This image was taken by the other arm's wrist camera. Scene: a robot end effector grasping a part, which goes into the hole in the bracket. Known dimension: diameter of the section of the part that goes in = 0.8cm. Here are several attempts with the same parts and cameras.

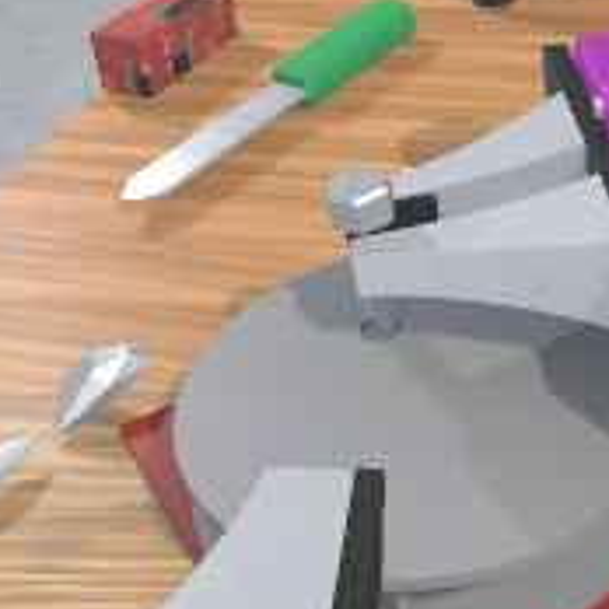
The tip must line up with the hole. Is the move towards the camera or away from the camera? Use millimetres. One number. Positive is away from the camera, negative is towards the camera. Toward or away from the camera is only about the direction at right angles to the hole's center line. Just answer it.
0.0
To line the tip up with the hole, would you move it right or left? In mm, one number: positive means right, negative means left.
-2.0
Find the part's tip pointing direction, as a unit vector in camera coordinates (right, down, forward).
[0.14, 0.81, 0.58]

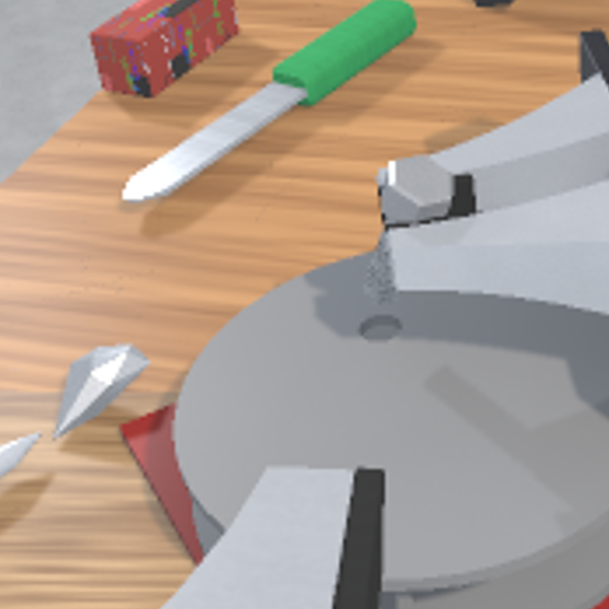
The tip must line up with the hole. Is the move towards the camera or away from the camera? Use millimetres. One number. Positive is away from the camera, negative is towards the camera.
+0.9
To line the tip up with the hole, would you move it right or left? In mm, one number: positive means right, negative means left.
-1.1
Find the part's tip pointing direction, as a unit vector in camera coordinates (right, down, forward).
[-0.28, 0.68, 0.67]

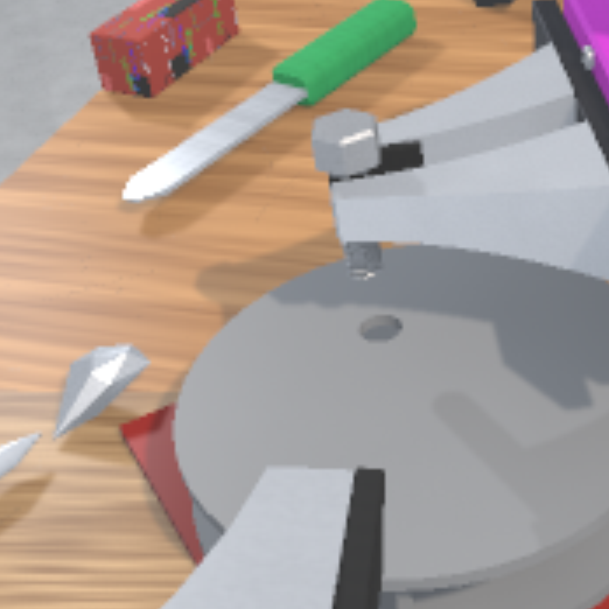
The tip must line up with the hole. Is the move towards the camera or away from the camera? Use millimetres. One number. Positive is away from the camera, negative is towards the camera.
+0.1
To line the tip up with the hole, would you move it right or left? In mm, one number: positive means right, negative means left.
+1.5
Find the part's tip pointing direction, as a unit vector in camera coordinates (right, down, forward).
[0.08, 0.85, 0.53]

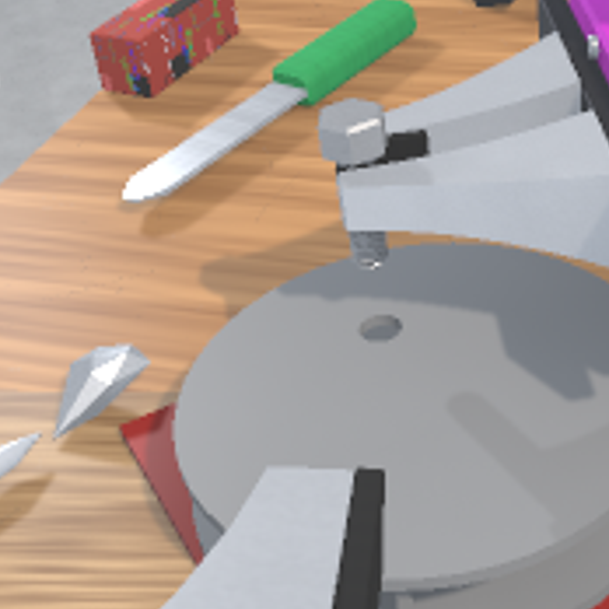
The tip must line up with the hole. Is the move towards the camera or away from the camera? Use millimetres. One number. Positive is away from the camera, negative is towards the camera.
-1.4
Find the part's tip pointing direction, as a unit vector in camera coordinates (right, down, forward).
[0.08, 0.85, 0.53]

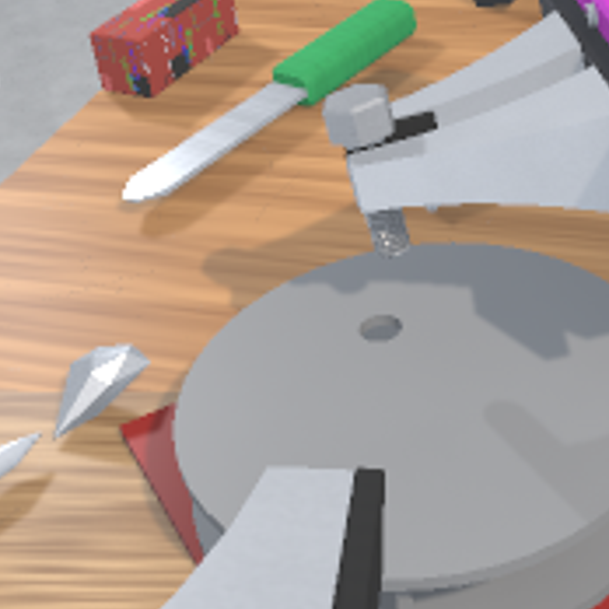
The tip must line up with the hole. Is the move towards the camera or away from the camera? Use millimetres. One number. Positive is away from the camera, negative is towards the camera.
-0.8
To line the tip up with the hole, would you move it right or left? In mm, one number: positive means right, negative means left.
-4.9
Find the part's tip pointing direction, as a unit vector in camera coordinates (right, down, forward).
[0.20, 0.88, 0.44]

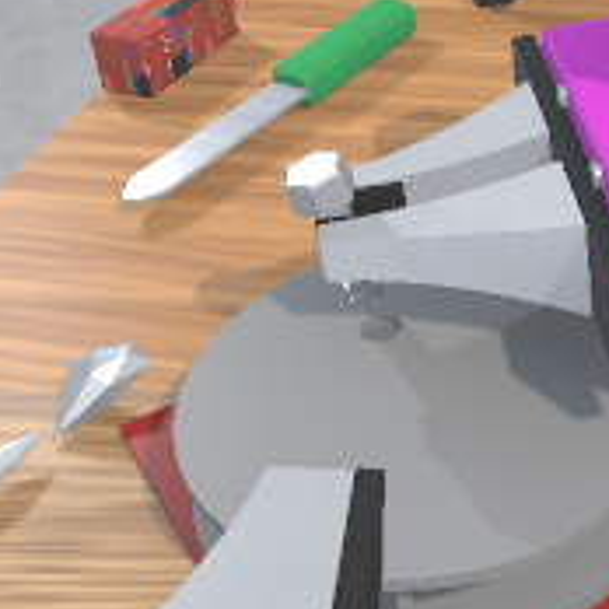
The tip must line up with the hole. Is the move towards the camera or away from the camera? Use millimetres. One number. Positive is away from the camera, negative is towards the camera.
-6.1
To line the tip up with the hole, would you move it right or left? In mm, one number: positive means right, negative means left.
+1.2
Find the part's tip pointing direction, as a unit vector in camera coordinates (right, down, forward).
[0.30, 0.80, 0.52]

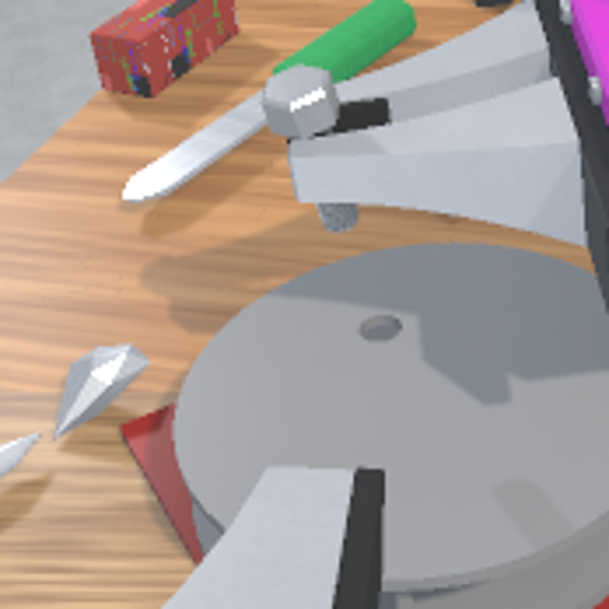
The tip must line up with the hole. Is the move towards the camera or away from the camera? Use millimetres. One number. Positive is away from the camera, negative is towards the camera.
+1.1
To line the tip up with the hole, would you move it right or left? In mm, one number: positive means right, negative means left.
+4.7
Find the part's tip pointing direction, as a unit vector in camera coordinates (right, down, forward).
[0.18, 0.74, 0.64]
